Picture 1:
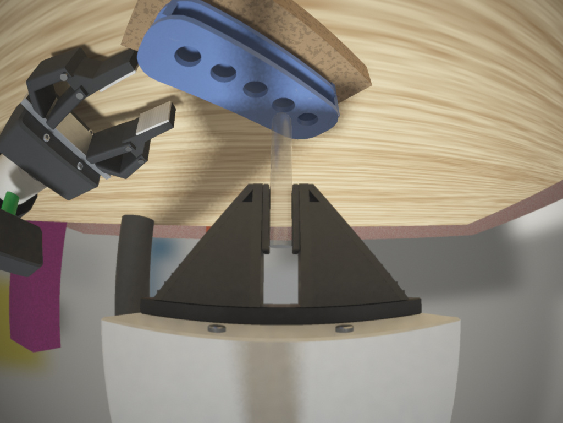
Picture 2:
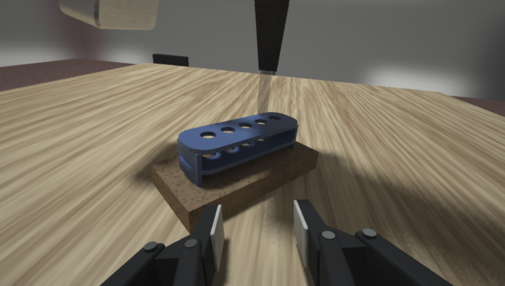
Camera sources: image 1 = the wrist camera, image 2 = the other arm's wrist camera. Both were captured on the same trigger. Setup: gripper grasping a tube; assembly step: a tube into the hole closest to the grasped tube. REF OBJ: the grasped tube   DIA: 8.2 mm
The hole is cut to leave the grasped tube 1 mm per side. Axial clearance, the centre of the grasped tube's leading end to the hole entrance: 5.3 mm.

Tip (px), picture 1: [281, 114]
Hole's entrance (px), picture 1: [283, 105]
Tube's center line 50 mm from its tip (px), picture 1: [280, 230]
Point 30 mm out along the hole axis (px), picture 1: [283, 165]
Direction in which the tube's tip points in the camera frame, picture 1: [0.01, -0.96, 0.29]
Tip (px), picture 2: [261, 115]
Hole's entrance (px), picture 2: [261, 121]
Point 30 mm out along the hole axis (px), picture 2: [265, 81]
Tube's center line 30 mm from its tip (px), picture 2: [265, 74]
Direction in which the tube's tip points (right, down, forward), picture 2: [-0.07, 0.89, 0.45]
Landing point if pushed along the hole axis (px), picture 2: [261, 121]
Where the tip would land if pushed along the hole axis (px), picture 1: [281, 105]
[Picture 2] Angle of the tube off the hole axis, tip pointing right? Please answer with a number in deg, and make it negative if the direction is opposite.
0
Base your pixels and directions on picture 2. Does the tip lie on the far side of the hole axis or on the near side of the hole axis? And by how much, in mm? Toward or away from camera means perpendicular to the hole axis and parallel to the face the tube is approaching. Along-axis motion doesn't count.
Near side, 0.8 mm
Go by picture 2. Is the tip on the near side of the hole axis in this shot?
Yes
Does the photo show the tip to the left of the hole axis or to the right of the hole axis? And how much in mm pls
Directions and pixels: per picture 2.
Right, 0.1 mm
